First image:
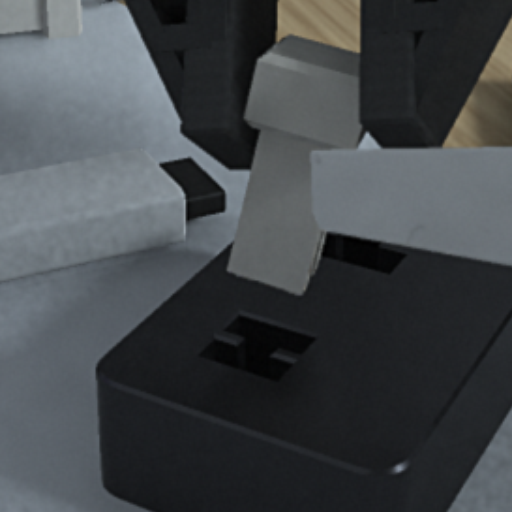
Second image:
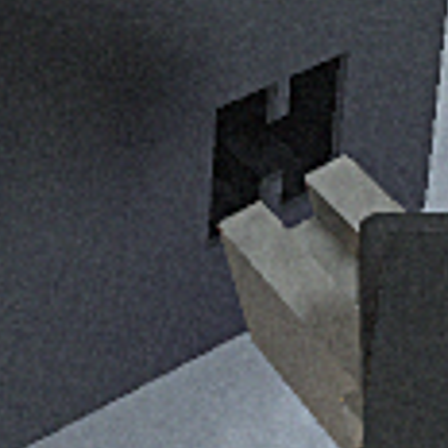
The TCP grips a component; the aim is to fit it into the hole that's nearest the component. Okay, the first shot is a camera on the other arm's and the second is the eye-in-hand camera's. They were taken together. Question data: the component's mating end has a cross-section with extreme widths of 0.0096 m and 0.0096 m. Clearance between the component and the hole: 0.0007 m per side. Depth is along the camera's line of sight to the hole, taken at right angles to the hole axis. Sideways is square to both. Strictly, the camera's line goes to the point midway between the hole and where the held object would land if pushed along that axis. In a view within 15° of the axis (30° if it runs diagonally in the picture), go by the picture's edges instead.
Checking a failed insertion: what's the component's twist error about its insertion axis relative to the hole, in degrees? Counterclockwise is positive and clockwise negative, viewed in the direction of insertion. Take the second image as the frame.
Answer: 14°

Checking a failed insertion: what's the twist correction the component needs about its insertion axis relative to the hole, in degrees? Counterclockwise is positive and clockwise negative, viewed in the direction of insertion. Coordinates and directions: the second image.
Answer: -14°

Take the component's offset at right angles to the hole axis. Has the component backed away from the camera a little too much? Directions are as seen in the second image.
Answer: No

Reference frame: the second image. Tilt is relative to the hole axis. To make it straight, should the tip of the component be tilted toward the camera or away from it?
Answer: The tip should be tilted 14° toward the camera.

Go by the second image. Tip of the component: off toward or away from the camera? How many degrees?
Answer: Away, 14°

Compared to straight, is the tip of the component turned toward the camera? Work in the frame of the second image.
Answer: No

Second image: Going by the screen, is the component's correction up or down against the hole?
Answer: The correction is up on the screen.

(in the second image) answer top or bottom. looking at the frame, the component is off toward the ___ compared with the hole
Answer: bottom
